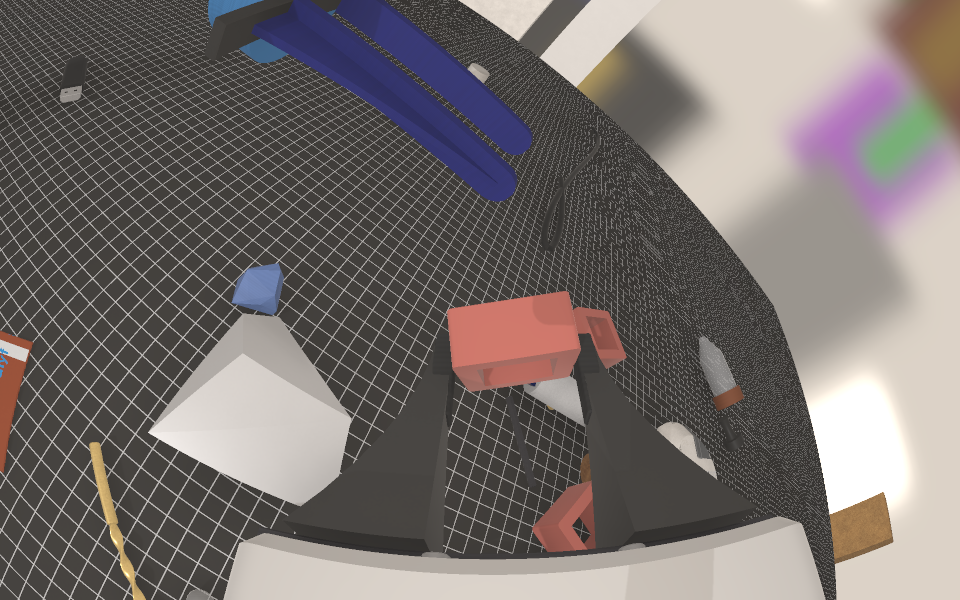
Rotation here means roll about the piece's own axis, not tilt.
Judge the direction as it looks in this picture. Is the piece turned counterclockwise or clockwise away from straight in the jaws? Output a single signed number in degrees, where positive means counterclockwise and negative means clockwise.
5
